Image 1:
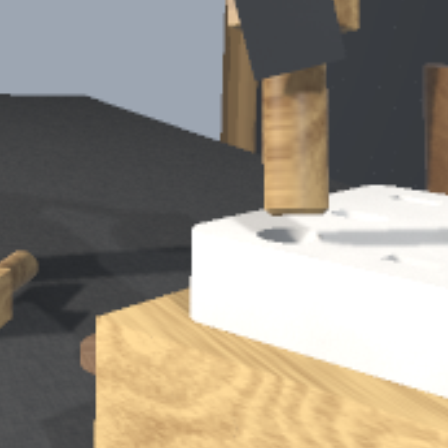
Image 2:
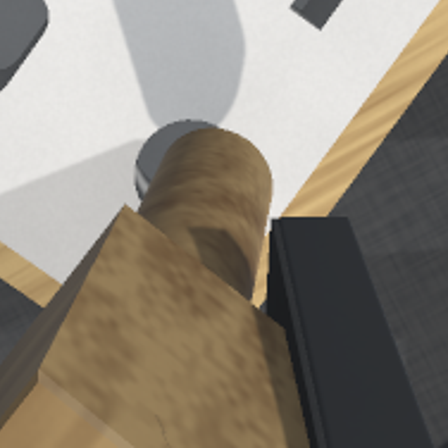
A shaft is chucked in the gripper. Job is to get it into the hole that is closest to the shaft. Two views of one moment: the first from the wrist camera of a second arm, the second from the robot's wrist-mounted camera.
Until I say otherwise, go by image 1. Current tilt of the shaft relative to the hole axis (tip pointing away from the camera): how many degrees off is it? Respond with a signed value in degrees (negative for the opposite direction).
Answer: -13
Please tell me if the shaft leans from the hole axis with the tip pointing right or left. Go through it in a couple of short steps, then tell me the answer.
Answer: Tip at [296, 215]
30 mm back along its center line: [294, 100]
If it were straight, that would be at [301, 99]
The difference has a component of 7.0 px left
At about 3.86 px/mm, that's 7.0 / 3.86 = 1.8 mm
Its rear end leans asin(1.8 / 30) = 3° that way, so its tip points right
Answer: right
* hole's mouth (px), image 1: [289, 235]
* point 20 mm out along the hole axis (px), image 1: [292, 160]
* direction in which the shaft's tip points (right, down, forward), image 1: [0.01, 1.00, -0.06]
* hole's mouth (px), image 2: [190, 175]
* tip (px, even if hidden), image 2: [216, 179]
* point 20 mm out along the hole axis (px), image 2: [200, 225]
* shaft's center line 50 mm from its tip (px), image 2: [152, 370]
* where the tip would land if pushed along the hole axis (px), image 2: [212, 165]
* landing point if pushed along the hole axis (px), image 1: [295, 238]
